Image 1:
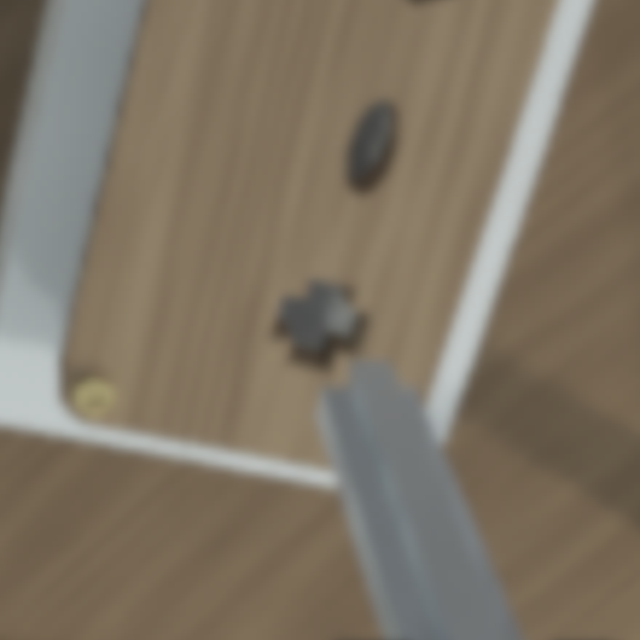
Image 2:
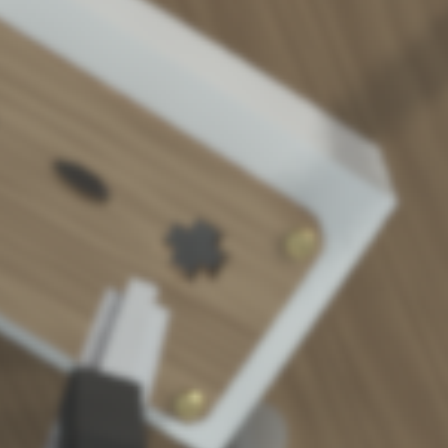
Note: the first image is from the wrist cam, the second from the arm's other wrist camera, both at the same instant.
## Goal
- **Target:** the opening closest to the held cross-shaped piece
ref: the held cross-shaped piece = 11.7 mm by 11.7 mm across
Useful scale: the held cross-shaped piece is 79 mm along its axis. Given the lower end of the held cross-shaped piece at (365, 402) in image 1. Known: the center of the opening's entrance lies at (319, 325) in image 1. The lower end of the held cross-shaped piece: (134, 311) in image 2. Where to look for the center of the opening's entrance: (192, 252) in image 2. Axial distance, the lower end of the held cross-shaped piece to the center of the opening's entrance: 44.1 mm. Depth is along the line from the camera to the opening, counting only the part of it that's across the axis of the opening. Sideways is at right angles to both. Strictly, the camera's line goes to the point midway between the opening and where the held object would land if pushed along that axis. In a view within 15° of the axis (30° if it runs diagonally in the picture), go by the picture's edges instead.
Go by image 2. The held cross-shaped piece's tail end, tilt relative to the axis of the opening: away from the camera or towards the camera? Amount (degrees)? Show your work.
Tip at (134, 311)
20 mm back along its center line: (122, 350)
If it were straight, that would be at (122, 350)
The difference has a component of 0.0 px away from the camera
At about 5.55 px/mm, that's 0.0 / 5.55 = 0.0 mm
Its tail end leans asin(0.0 / 20) = 0° that way
So: 0°
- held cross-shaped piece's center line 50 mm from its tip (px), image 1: (444, 618)
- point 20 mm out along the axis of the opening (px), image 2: (186, 281)
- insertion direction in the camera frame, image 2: [0.14, -0.33, 0.93]
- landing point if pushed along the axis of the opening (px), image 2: (156, 243)
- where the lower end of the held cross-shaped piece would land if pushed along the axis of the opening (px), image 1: (316, 274)

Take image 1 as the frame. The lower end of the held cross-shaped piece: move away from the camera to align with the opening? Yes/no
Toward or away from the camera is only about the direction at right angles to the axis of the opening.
yes

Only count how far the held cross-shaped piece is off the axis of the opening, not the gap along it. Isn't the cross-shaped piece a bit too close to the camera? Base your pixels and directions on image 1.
Yes
